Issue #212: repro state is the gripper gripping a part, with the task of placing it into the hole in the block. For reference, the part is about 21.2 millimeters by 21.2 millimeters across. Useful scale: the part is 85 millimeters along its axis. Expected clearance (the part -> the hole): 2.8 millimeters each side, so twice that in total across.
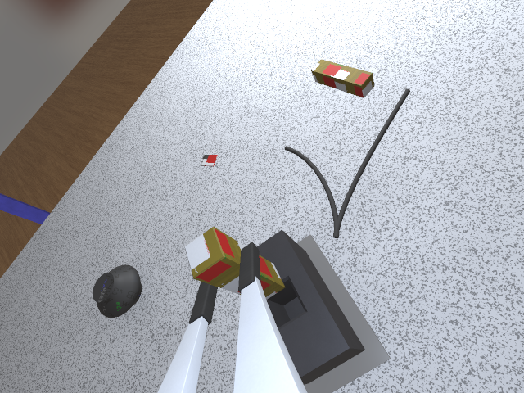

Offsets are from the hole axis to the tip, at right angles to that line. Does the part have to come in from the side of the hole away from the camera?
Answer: Yes
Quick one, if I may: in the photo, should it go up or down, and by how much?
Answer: Down, 10 mm
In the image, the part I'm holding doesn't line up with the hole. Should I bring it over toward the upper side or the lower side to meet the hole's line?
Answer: lower
